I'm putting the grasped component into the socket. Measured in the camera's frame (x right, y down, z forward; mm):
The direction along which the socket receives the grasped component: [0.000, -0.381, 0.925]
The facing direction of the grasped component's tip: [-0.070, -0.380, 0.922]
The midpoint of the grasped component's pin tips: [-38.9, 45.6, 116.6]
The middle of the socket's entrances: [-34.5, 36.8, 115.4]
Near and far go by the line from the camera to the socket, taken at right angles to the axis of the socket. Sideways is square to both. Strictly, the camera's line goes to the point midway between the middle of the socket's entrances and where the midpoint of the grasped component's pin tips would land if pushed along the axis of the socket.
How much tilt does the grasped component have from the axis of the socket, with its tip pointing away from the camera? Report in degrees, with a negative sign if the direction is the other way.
1.7
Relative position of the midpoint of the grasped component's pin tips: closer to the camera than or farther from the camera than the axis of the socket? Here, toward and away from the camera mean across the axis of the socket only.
farther
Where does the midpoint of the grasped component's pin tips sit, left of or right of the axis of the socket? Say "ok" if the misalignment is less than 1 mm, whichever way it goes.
ok
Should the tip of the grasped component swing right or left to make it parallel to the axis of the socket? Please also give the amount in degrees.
right, 3.7 degrees
